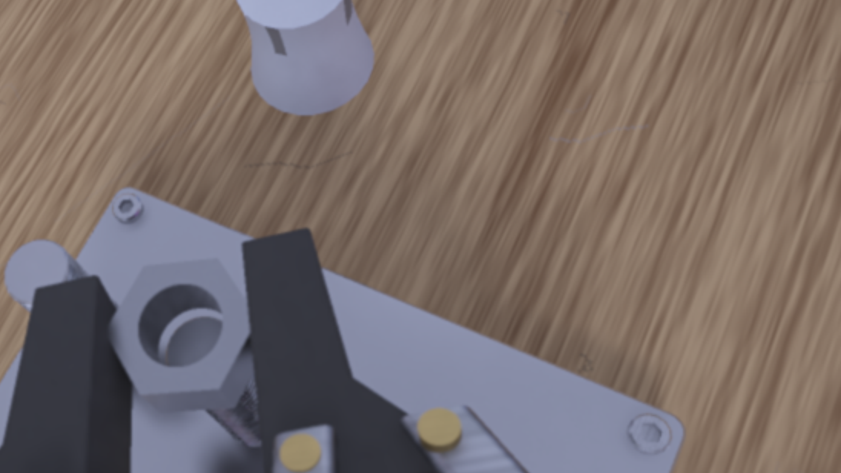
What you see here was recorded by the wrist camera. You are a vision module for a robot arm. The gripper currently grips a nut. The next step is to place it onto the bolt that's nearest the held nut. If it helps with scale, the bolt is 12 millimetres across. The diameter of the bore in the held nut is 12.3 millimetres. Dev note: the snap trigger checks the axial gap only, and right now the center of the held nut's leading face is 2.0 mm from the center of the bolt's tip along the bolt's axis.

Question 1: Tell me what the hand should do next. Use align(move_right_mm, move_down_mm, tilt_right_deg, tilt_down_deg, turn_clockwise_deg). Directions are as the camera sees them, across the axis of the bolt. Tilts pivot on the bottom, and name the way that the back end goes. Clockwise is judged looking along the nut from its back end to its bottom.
align(0.0, 0.1, 0, 1, 0)
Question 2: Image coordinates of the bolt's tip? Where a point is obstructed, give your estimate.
[201, 351]
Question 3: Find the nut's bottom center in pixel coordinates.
[198, 347]
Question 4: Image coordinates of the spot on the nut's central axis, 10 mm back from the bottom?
[180, 325]
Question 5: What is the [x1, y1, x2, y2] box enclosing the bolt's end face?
[165, 315, 238, 388]
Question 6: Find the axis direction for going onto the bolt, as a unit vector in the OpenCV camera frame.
[0.24, 0.42, 0.88]
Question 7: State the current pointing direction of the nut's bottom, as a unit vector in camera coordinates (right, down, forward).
[0.24, 0.43, 0.87]
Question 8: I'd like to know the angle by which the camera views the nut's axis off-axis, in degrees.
23.4°
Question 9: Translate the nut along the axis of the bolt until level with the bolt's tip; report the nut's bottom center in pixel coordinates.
[201, 351]
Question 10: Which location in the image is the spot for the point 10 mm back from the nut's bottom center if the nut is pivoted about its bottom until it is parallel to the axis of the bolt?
[180, 326]
